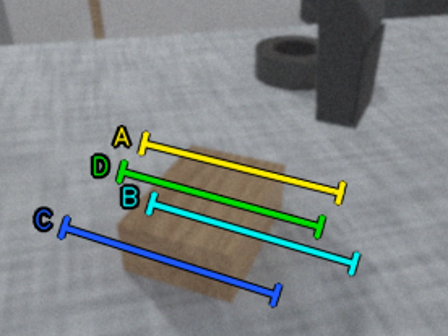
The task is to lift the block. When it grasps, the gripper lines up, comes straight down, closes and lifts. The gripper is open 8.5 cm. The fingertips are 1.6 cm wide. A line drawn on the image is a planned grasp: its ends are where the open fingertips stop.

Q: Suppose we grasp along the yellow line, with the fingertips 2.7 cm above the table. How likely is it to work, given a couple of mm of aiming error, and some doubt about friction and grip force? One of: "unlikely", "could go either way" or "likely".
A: unlikely
